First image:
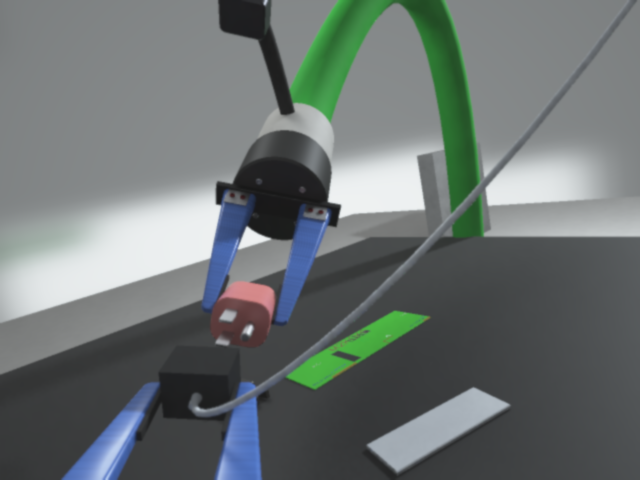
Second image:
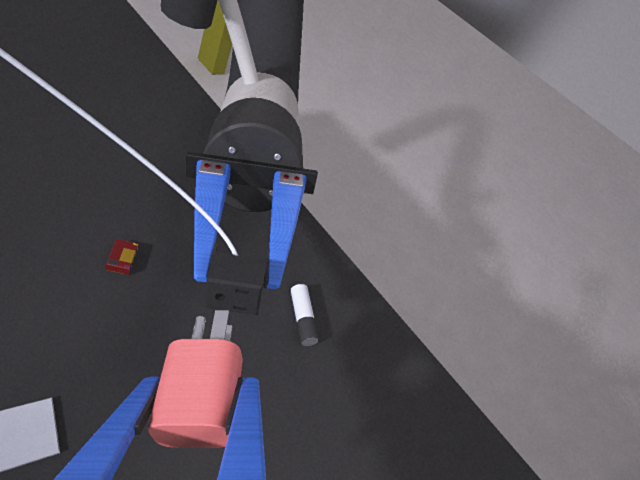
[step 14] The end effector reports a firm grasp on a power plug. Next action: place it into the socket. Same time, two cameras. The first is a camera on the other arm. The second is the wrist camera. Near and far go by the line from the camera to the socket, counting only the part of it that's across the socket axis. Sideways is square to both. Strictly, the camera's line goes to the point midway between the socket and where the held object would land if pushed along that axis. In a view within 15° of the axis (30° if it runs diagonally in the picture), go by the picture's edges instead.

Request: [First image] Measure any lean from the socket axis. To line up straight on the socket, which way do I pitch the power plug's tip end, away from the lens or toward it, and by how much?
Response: Away from the lens, 9°

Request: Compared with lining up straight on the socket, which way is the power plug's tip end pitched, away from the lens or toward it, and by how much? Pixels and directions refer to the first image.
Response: Toward the lens, 9°

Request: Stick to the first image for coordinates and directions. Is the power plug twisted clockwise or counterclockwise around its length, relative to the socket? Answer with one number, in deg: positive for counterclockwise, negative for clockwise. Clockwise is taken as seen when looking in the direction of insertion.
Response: 10

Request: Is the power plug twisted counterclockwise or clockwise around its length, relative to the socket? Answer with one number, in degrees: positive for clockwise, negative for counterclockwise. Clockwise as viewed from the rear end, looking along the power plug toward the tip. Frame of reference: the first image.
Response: -10

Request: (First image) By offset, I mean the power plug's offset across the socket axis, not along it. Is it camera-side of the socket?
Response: Yes.

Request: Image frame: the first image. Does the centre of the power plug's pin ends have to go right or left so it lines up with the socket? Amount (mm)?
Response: left, 2.6 mm

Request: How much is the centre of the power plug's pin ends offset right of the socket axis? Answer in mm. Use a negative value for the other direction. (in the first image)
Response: 2.6
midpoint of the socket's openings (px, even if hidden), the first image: (212, 366)
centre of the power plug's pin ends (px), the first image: (233, 335)
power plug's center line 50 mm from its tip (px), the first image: (249, 305)
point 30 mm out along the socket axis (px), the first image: (228, 334)
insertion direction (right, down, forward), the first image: [-0.05, 0.30, -0.95]
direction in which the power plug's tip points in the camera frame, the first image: [0.00, 0.15, -0.99]
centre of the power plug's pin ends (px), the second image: (213, 318)
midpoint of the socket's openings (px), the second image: (231, 298)
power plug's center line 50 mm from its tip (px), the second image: (193, 423)
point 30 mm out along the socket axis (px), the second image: (219, 344)
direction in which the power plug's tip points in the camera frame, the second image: [0.00, -0.73, 0.68]
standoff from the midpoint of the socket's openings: 19.4 mm
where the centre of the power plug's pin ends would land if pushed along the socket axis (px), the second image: (221, 290)
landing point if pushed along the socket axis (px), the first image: (223, 357)

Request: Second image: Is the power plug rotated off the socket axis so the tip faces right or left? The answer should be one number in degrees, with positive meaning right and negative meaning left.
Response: -4

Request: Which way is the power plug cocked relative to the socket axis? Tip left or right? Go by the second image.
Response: left

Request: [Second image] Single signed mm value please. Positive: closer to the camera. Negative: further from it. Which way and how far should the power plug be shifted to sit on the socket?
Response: -4.7

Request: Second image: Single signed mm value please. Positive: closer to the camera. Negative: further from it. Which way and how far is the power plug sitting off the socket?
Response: 4.7
